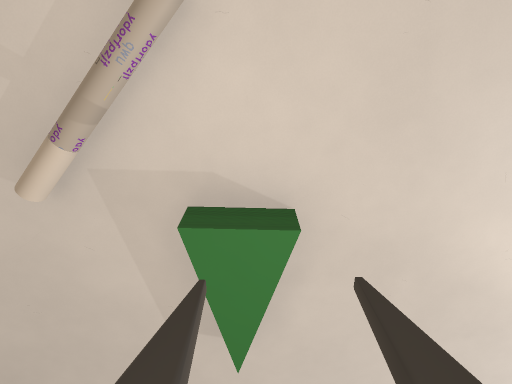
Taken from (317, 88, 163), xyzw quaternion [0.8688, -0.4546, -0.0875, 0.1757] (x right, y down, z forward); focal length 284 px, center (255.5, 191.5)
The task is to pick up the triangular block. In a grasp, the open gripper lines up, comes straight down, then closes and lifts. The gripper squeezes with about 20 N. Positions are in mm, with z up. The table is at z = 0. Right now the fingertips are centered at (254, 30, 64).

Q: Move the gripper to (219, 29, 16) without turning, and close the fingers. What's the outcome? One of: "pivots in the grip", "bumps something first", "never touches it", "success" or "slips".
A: success

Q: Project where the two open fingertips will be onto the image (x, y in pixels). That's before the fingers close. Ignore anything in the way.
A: (191, 270) and (294, 268)

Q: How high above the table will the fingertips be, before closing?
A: 16 mm

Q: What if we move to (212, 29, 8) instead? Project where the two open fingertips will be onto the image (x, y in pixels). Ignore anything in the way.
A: (188, 268) and (285, 266)

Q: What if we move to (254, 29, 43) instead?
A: (214, 258) and (342, 256)

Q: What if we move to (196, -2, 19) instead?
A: (213, 317) and (310, 315)

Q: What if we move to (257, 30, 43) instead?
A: (215, 252) and (344, 250)

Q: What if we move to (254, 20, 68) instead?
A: (224, 301) and (374, 299)

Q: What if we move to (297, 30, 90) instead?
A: (265, 252) and (479, 248)

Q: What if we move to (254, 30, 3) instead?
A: (220, 219) and (323, 217)
